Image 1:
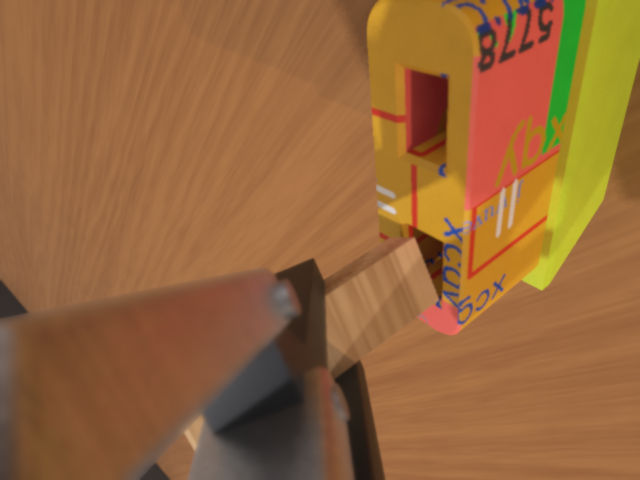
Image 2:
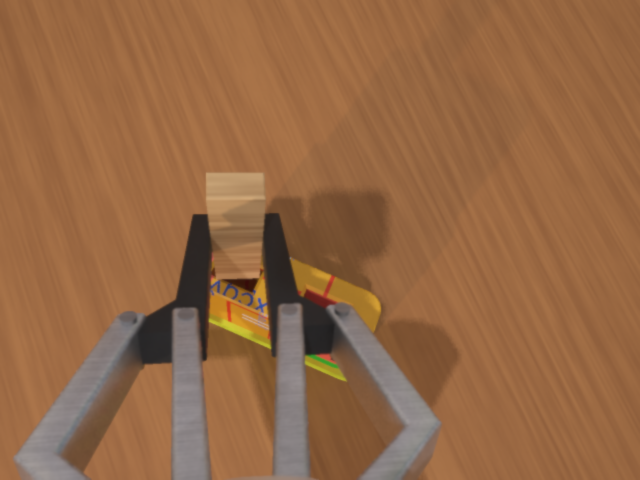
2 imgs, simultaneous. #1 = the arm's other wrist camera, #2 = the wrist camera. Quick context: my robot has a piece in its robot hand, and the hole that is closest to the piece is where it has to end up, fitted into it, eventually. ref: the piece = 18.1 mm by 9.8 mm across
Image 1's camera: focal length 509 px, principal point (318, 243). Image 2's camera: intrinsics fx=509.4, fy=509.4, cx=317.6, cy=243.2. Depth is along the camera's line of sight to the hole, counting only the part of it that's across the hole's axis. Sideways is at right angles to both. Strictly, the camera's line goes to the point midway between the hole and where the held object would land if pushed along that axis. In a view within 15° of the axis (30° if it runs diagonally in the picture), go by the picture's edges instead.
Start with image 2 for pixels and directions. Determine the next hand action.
Twist the piece 27 degrees clockwise, as seen from its back end. Then guide it straight in.
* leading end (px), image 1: (415, 267)
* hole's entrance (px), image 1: (421, 265)
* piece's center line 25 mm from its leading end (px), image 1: (343, 317)
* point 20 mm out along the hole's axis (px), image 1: (366, 304)
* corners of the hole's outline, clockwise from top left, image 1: (404, 226), (439, 244), (438, 303), (405, 283)
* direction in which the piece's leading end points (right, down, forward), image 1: [0.78, -0.46, 0.43]
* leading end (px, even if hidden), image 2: (237, 268)
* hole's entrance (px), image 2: (237, 270)
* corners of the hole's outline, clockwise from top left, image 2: (222, 250), (263, 268), (252, 291), (209, 273)
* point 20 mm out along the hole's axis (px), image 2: (236, 253)
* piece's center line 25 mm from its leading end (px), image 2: (237, 244)
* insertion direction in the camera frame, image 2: [-0.14, 0.40, 0.91]
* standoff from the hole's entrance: 1.6 mm
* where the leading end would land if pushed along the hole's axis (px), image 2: (237, 269)
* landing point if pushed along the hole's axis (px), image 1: (419, 264)

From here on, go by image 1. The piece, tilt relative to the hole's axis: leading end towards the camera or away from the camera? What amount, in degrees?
1 degree towards
